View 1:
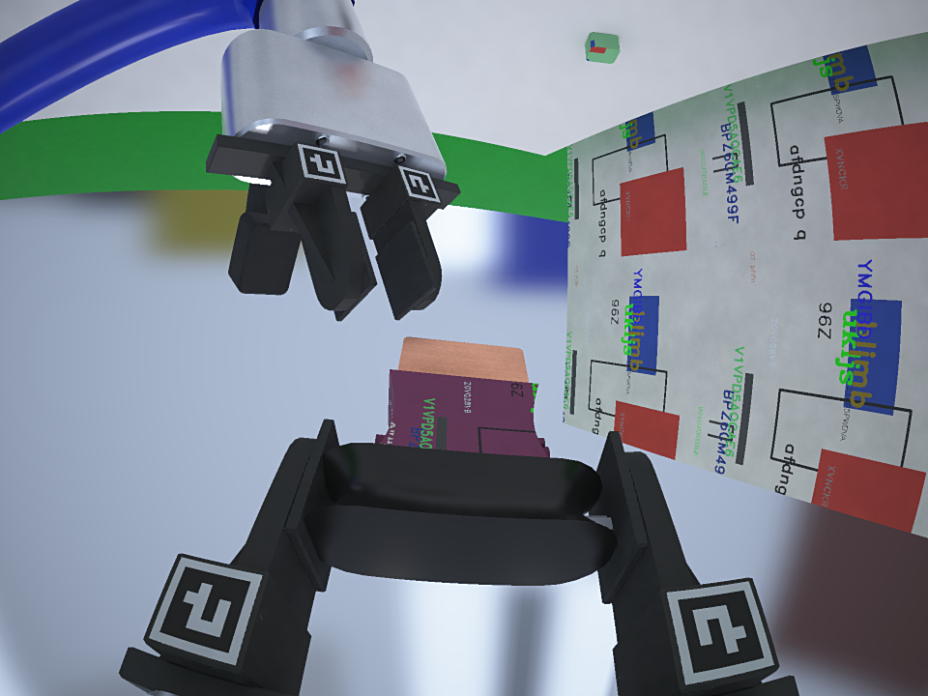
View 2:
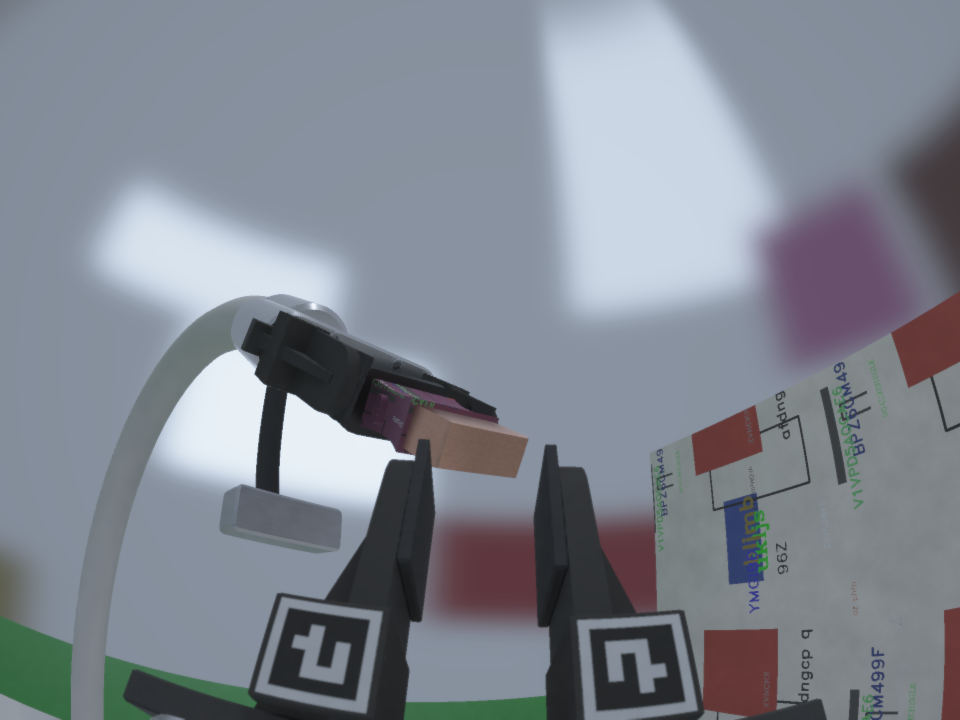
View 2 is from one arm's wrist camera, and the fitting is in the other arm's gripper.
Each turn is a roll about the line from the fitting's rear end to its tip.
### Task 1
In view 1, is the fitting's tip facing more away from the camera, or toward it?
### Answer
Away
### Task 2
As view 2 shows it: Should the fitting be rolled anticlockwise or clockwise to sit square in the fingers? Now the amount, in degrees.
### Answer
6° clockwise
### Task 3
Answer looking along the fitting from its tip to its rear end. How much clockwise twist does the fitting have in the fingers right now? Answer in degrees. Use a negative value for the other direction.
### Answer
-6
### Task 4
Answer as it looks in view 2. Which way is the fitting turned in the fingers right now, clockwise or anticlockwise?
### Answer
Anticlockwise
